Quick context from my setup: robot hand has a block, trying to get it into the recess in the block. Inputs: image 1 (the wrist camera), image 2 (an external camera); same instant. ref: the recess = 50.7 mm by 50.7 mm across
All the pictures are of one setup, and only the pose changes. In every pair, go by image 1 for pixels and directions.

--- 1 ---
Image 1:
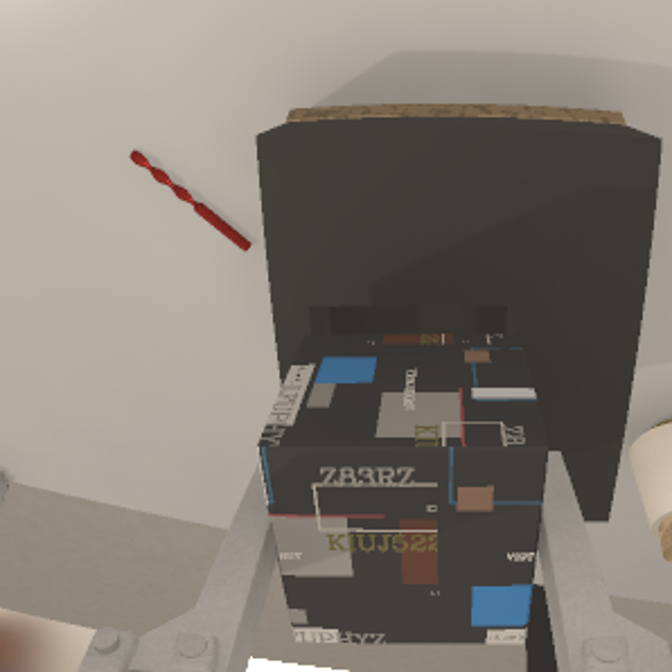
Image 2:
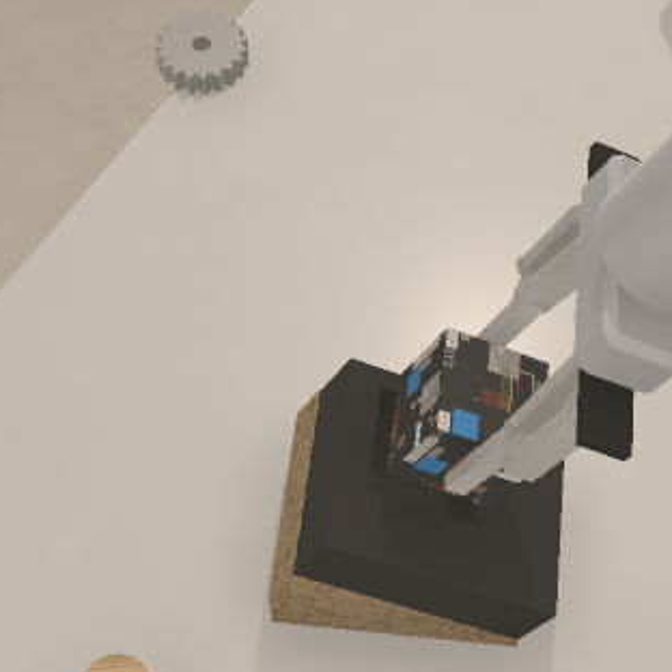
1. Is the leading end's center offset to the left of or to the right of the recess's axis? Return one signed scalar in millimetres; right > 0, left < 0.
0.0

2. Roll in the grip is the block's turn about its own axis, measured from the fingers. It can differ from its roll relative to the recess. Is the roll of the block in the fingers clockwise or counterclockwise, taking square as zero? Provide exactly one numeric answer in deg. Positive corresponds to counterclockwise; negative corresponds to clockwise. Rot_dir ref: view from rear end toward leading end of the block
0

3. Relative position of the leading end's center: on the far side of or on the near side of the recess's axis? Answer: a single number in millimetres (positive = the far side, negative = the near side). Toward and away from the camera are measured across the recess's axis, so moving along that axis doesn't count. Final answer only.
0.0

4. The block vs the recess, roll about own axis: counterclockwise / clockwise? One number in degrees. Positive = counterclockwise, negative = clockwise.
0

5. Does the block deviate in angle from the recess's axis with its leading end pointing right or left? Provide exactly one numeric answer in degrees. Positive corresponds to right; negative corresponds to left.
0
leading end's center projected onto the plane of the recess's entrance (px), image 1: [415, 398]

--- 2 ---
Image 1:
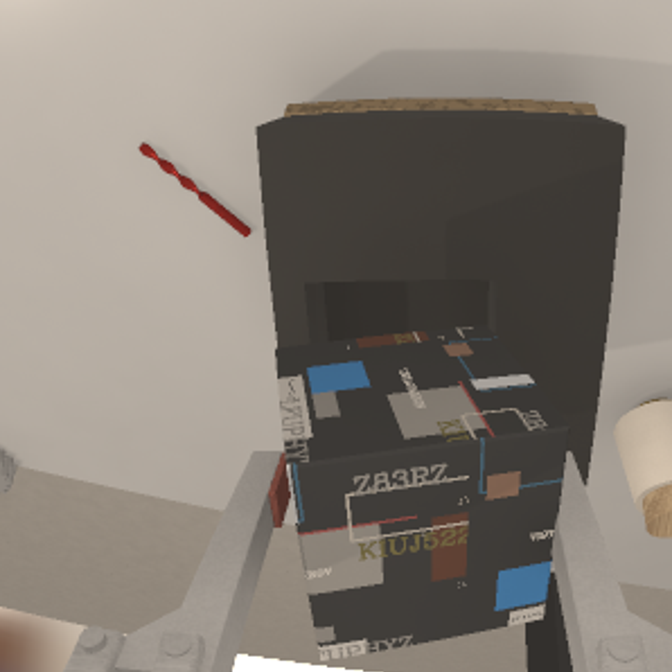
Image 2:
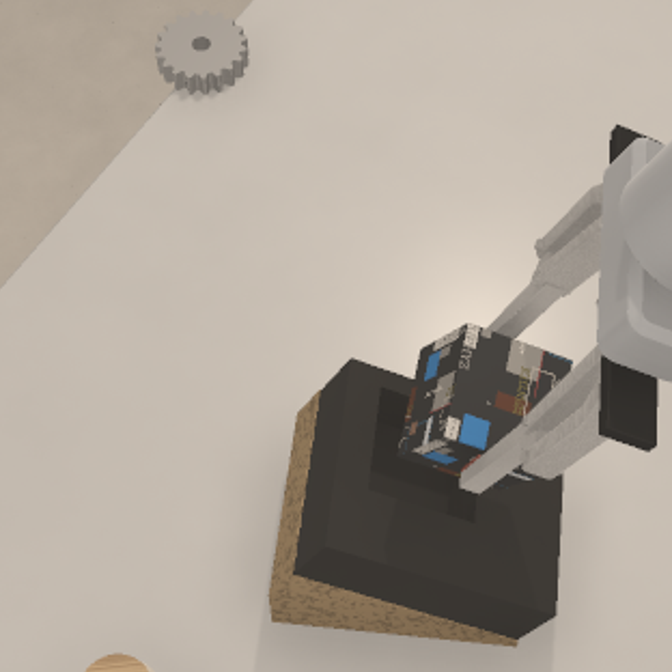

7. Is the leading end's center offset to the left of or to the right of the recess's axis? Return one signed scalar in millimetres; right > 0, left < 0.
-2.1

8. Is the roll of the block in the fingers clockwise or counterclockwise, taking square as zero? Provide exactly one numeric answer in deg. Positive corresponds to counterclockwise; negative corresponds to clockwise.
0

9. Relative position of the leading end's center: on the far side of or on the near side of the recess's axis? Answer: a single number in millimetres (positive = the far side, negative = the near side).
1.1

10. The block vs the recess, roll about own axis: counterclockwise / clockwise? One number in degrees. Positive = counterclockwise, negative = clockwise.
0

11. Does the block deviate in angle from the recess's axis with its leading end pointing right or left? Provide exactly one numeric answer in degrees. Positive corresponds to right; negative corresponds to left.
-14
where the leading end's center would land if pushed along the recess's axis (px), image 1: [394, 369]

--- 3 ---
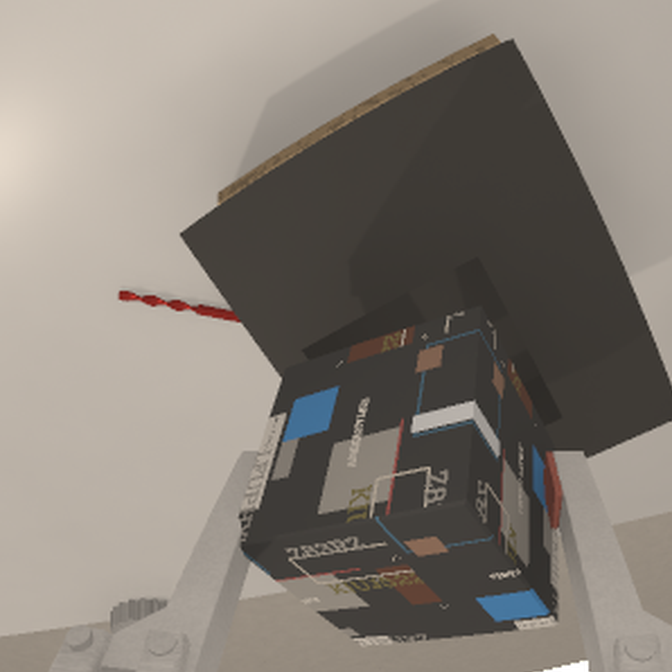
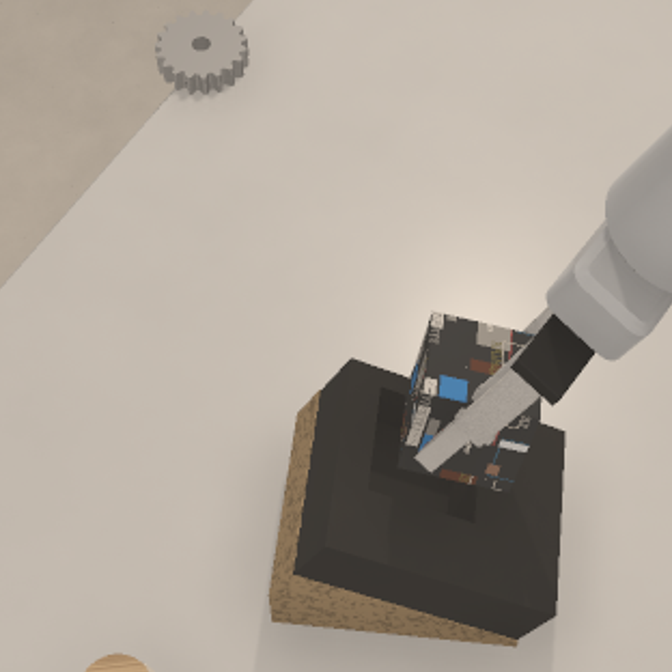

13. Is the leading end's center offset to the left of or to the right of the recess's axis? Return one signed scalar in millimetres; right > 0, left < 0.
-2.1

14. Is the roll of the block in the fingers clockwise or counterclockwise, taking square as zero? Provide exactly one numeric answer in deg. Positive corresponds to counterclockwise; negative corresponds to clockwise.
25

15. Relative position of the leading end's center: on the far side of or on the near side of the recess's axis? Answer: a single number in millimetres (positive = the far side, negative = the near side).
-3.6

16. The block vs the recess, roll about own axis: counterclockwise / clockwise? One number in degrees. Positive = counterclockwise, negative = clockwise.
-4

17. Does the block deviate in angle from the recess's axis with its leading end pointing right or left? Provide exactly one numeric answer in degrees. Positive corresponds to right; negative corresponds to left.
5
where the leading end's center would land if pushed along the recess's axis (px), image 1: [427, 371]

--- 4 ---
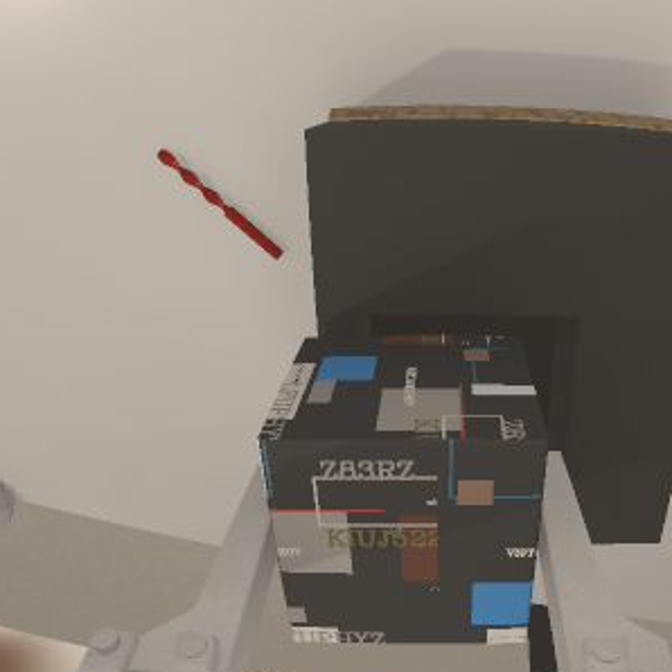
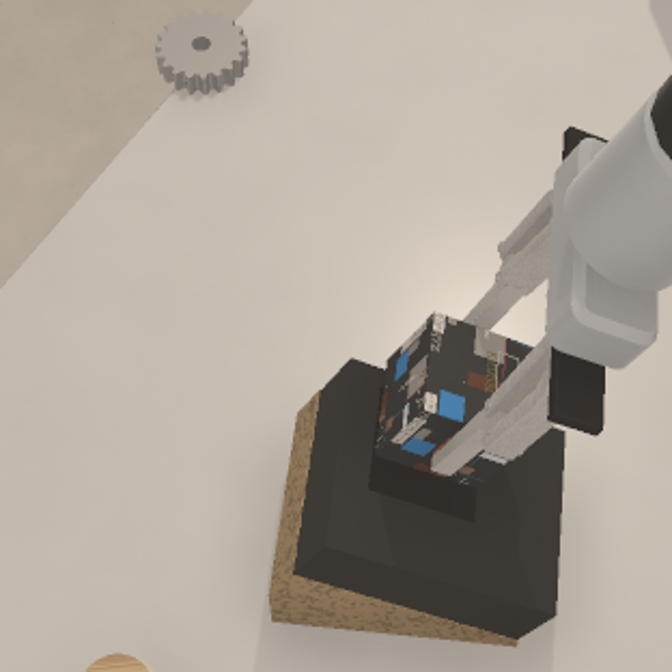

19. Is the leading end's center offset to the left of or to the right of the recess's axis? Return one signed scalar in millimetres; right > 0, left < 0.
-12.8

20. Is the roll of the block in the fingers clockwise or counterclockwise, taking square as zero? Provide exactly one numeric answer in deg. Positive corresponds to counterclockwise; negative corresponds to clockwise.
0

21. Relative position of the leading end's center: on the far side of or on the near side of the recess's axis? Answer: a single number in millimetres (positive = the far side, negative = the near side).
1.8

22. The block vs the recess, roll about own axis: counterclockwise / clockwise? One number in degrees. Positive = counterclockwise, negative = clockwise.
0

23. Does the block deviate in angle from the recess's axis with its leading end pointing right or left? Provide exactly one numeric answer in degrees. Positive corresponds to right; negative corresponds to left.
0
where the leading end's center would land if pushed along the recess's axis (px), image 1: [414, 420]

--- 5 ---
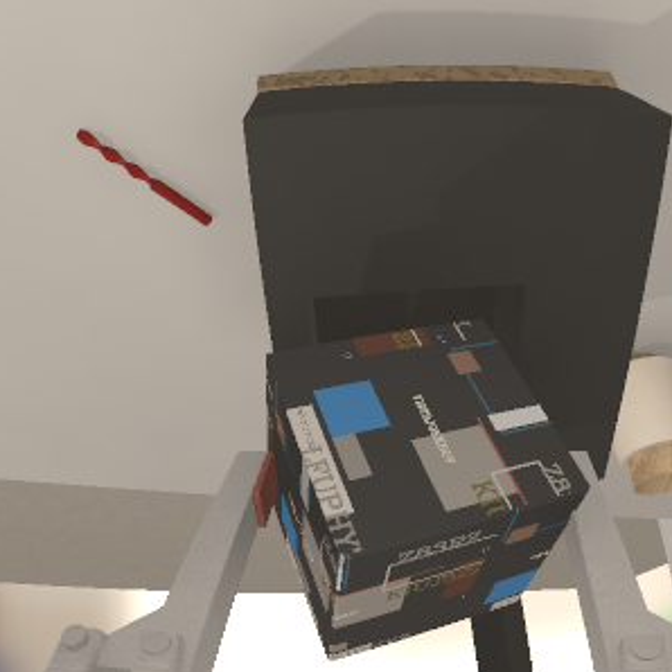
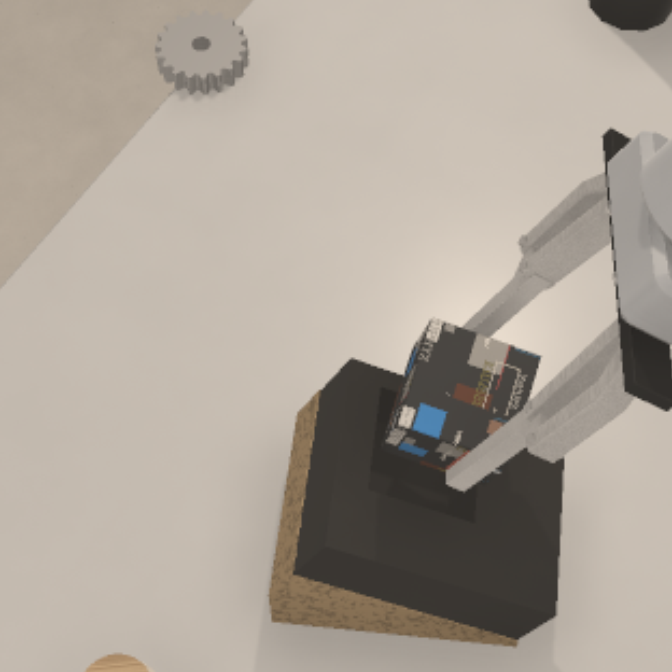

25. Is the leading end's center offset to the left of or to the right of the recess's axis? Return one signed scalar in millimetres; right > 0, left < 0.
-13.2

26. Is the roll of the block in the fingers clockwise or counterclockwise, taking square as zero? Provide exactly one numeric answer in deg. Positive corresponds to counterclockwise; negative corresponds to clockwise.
-12

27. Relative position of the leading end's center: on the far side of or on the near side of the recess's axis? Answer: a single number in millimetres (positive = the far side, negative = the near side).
-3.6

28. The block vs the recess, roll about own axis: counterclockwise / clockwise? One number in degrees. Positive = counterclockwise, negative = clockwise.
-7

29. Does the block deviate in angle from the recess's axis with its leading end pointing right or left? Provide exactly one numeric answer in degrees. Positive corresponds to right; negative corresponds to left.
-13
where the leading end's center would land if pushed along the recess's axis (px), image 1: [363, 377]

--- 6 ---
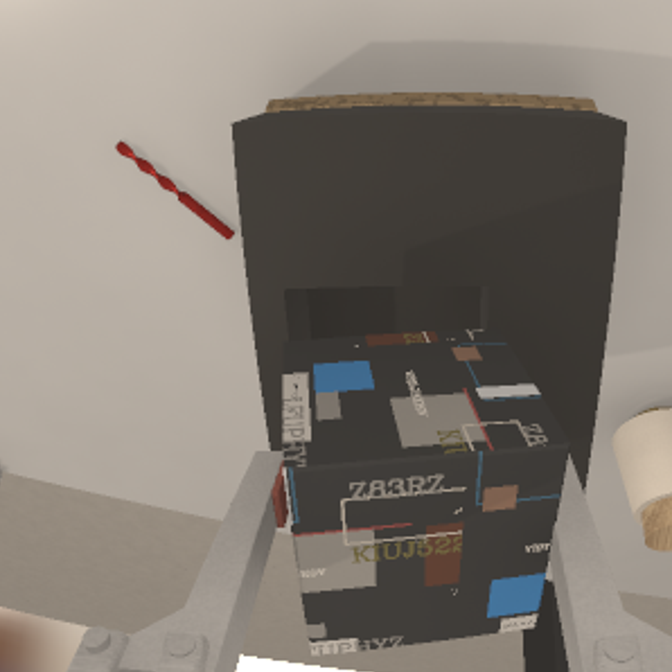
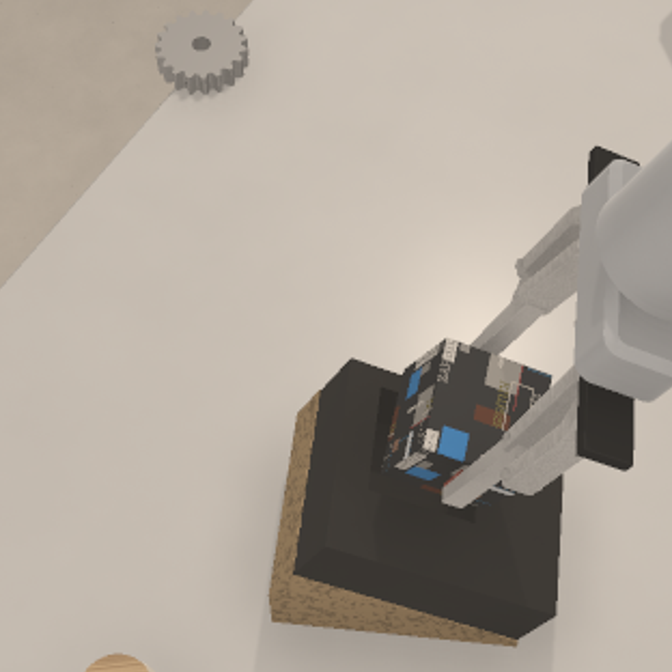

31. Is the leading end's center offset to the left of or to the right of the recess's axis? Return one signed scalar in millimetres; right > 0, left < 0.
2.6

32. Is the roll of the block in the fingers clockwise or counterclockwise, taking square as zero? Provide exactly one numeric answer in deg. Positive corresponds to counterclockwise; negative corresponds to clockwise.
-2

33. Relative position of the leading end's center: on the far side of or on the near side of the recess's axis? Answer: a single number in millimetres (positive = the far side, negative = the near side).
1.8

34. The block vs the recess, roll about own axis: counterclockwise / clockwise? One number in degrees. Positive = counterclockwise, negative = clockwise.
-2

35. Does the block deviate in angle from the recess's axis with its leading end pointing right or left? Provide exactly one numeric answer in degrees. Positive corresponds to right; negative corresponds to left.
-11
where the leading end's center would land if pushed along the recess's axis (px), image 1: [397, 385]
